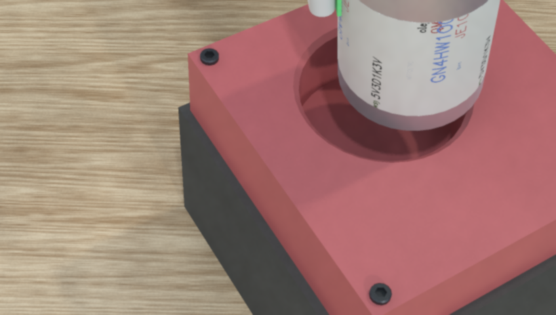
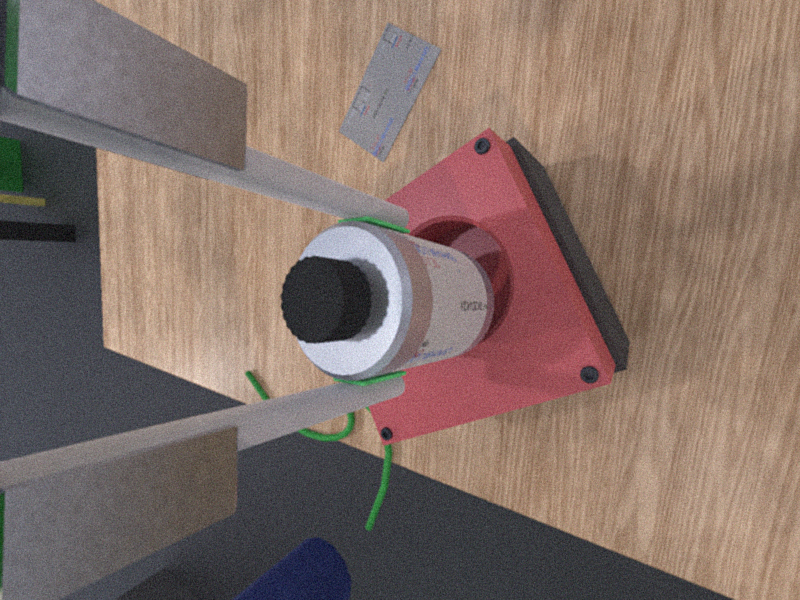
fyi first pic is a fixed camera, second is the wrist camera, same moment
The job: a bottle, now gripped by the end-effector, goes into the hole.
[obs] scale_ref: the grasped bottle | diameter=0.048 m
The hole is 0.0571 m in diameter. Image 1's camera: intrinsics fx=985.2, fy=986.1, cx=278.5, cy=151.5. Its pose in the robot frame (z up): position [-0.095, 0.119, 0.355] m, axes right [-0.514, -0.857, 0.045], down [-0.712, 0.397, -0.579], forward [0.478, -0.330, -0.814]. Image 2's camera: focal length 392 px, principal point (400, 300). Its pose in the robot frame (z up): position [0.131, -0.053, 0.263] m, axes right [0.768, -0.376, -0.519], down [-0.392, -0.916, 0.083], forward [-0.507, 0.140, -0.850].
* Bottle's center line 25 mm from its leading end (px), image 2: (414, 302)
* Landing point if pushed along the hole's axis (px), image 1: (407, 84)
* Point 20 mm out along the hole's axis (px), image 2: (426, 285)
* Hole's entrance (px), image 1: (383, 87)
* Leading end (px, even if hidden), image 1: (410, 74)
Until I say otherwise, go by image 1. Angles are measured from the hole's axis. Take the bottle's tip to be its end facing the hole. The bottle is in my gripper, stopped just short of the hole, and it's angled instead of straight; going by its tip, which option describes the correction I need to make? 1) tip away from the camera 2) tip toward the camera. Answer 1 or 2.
2
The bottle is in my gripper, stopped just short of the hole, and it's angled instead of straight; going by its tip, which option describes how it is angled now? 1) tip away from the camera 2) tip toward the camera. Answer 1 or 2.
1
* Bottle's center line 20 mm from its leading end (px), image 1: (413, 35)
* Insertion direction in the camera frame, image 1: [-0.04, 0.58, 0.81]
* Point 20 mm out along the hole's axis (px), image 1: (392, 48)
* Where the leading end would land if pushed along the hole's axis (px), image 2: (448, 301)
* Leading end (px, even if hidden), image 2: (443, 303)
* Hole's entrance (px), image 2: (446, 283)
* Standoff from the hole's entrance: 5 mm
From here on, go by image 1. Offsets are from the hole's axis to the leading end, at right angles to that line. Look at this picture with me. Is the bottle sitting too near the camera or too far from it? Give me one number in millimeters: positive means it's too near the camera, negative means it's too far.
-4 mm
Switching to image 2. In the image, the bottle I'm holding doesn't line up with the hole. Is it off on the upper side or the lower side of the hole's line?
lower
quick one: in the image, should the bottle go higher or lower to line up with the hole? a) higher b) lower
a
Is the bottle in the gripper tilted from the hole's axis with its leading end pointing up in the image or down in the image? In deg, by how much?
6 deg down
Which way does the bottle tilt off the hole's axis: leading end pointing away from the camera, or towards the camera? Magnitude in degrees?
1 deg towards
